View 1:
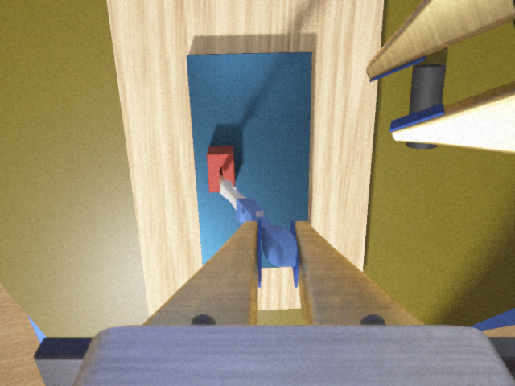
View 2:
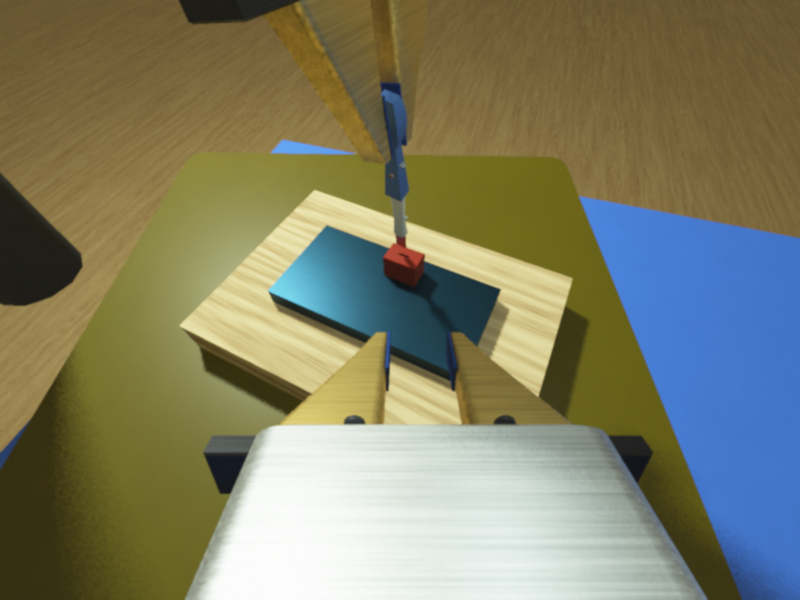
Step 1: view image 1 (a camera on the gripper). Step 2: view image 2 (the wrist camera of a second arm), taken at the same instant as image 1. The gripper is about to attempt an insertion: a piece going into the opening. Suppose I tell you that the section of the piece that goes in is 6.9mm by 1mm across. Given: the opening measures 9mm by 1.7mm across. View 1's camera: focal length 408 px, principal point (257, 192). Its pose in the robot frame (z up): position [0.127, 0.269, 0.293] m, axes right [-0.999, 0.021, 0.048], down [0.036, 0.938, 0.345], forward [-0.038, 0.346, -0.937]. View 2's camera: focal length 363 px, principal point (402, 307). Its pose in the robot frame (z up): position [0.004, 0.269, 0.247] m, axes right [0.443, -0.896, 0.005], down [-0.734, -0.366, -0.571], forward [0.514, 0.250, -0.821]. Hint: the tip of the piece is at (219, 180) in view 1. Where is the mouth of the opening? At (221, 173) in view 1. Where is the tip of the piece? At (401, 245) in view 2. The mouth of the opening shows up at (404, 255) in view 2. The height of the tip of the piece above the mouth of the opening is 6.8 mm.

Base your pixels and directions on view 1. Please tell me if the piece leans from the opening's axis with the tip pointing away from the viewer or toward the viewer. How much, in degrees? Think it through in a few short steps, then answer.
Tip at (219, 180)
50 mm back along its center line: (246, 209)
If it were straight, that would be at (214, 220)
The difference has a component of 12.8 px toward the viewer
At about 2.33 px/mm, that's 12.8 / 2.33 = 5.5 mm
Its rear end leans asin(5.5 / 50) = 6° that way, so its tip points away from the viewer
Answer: 6° away
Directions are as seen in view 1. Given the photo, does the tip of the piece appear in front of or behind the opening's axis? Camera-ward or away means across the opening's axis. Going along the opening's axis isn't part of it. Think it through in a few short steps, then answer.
View 1: tip at (219, 180), opening at (221, 173)
View 2: tip at (401, 245), opening at (404, 255)
Let g be the gap along the axis, d the offset away from view 1's camera, and s the offset to the right in view 1
s ≈ -0.3 mm
In view 1 it looks 3.8 mm out along the axis: 0.3 g + 0.95 d = 3.8
In view 2 it looks 5.5 mm out along the axis: 0.68 g + 0.42 d - 0.6 s = 5.5
Solving: g = 6.6 mm, d = 1.9 mm
Answer: Behind
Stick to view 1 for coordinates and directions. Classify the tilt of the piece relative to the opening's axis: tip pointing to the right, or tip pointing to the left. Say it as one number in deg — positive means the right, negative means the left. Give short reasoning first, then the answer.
Tip at (219, 180)
50 mm back along its center line: (246, 209)
If it were straight, that would be at (214, 220)
The difference has a component of 29.6 px to the right
At about 2.53 px/mm, that's 29.6 / 2.53 = 11.7 mm
Its rear end leans asin(11.7 / 50) = 14° that way, so its tip points to the left
Answer: -14
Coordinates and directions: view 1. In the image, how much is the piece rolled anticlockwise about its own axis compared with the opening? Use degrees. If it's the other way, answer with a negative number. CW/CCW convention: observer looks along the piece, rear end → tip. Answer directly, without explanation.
-5
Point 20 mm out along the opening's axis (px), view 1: (219, 185)
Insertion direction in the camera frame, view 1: [-0.05, -0.34, 0.94]
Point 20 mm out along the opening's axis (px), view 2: (404, 230)
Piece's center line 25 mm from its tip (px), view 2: (399, 221)
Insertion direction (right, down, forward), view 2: [0.00, 0.57, 0.82]
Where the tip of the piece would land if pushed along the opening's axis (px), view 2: (401, 253)
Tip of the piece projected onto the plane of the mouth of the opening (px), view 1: (220, 176)
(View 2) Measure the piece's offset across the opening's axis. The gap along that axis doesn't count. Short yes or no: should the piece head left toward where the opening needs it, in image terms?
No
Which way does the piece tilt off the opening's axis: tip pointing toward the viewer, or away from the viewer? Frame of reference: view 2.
Away
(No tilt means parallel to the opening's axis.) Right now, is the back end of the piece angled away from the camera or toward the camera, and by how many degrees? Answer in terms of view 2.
Toward the camera, 15 degrees
